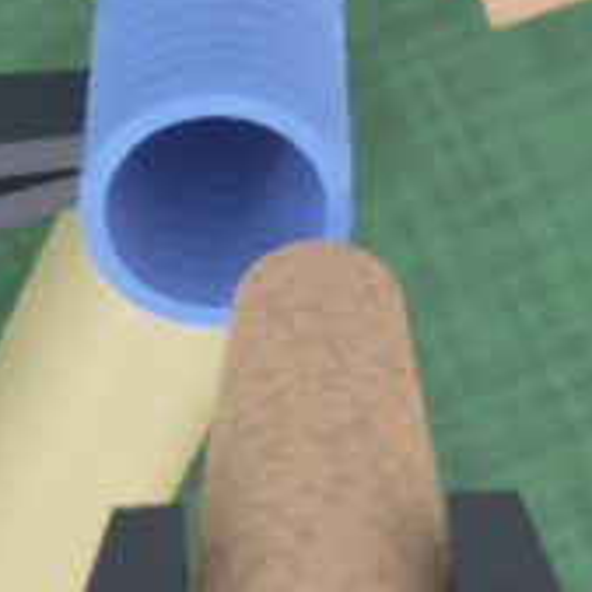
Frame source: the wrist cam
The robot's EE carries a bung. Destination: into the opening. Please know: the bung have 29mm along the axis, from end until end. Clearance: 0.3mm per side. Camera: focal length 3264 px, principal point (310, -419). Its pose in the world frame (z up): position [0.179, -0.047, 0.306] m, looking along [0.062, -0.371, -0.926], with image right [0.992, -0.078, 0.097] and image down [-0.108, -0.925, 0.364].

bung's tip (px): (317, 311)
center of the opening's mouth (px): (216, 212)
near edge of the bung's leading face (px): (317, 240)
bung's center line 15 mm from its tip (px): (320, 508)
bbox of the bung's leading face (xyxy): [232, 240, 403, 381]
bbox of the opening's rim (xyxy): [103, 115, 328, 307]
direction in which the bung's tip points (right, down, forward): [-0.01, -0.41, 0.91]
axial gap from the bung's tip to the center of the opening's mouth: 6 mm
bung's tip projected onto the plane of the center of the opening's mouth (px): (315, 242)
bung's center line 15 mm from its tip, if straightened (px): (324, 499)
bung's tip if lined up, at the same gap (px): (215, 280)
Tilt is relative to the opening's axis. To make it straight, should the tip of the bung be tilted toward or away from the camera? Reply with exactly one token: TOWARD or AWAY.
AWAY
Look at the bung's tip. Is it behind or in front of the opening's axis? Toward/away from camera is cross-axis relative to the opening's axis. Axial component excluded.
behind
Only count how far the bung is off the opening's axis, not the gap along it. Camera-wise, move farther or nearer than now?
Nearer
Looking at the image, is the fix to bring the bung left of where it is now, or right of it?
The fix is to bring it left.
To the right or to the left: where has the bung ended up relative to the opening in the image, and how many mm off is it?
To the right, 5 mm
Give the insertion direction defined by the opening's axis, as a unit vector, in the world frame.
[0.08, 0.00, -1.00]
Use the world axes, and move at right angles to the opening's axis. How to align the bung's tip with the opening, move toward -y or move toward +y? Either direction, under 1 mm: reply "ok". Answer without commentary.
+y
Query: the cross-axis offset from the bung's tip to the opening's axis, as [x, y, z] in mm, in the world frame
[-5.0, 2.3, -0.4]
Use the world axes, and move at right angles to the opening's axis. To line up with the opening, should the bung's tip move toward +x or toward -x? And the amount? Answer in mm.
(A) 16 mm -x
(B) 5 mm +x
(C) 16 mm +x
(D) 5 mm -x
D
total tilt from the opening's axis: 2°
